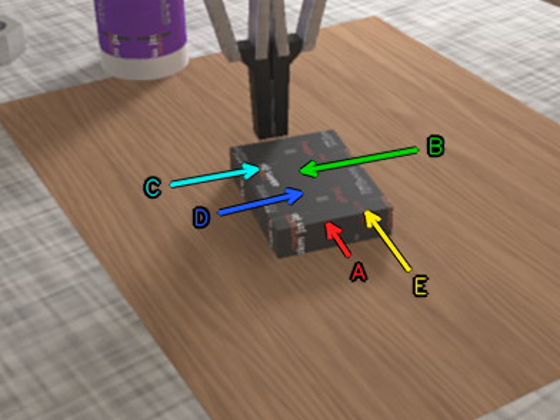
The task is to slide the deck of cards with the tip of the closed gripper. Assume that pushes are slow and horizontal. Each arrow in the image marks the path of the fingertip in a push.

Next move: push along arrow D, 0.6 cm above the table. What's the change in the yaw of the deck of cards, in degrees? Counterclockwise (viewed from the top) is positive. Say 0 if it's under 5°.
0

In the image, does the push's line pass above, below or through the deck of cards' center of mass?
Through it

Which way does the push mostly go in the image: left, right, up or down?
right

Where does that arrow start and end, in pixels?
From (220, 212) to (299, 193)
